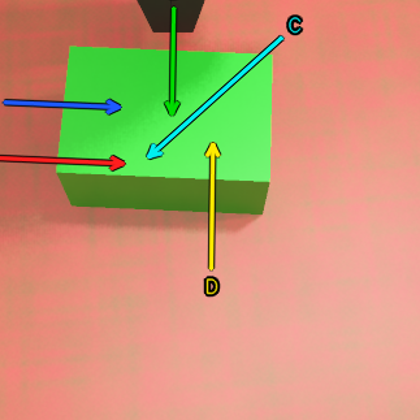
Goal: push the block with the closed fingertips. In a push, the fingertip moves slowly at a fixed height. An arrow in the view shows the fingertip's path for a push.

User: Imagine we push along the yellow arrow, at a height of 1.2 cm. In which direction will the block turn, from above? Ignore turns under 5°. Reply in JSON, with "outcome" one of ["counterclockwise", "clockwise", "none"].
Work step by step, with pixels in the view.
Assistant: The push goes from (211, 268) to (212, 144).
In the view, it goes mostly up.
The center of mass is at (168, 132). Projected to the push's height, it's at (169, 136).
The push's line passes right of the center of mass.
Pushing up, right of the center of mass, turns it counterclockwise.
Answer: {"outcome": "counterclockwise"}
